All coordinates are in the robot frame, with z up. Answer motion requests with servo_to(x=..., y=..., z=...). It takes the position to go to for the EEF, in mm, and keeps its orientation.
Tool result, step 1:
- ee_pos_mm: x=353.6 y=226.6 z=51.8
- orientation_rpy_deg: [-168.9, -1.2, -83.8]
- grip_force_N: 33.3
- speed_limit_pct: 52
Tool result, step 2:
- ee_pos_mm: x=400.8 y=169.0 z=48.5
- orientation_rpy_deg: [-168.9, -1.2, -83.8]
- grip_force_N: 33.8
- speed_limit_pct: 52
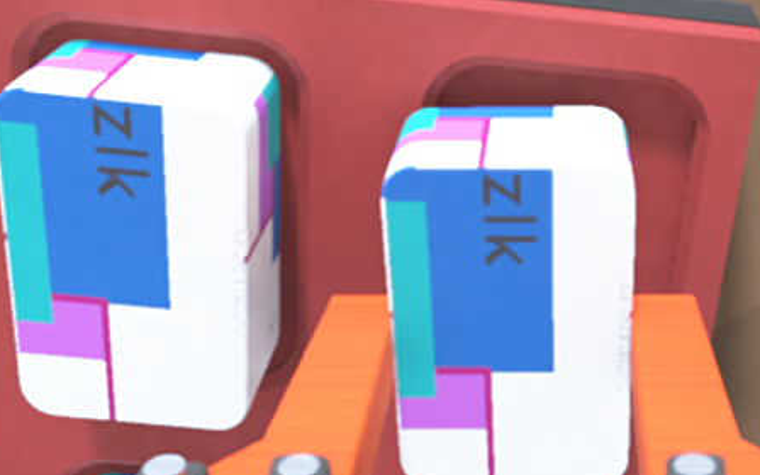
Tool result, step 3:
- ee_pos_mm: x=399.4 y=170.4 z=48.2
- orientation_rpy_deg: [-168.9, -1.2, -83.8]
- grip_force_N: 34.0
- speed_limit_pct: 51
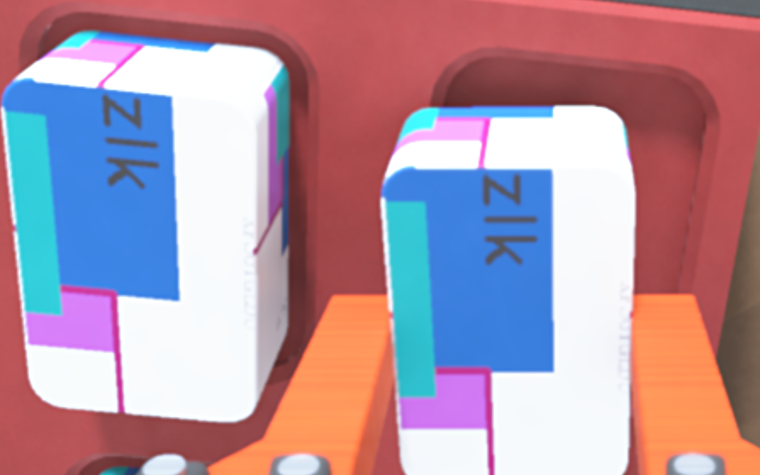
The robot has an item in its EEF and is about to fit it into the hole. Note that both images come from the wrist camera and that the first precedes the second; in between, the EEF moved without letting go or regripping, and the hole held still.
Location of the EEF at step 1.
x=353.6 y=226.6 z=51.8
